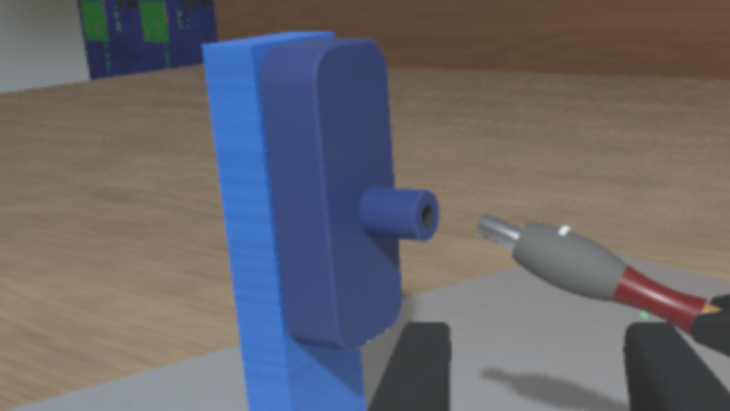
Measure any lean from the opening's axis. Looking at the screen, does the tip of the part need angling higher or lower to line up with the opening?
Lower

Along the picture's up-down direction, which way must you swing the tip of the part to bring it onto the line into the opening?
Downward

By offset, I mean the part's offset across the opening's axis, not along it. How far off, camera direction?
4.9 mm too close to the camera.

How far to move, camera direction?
4.9 mm away from the camera.

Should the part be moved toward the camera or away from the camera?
away from the camera

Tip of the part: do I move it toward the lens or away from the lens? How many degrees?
Away from the lens, 13°
